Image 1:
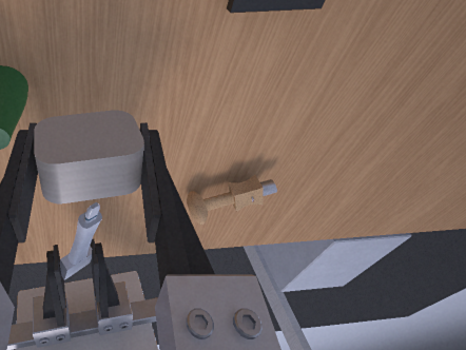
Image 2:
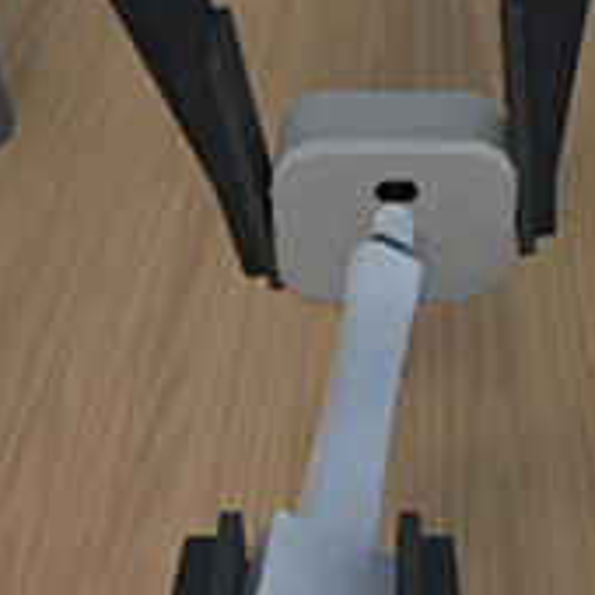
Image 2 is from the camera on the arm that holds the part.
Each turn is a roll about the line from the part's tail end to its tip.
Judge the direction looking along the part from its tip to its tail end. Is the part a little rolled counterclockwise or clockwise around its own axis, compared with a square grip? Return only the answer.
Counterclockwise
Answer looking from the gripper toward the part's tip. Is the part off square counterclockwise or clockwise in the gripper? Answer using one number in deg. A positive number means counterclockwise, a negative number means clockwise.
-26
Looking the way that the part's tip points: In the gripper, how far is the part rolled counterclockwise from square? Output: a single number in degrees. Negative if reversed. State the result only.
-26
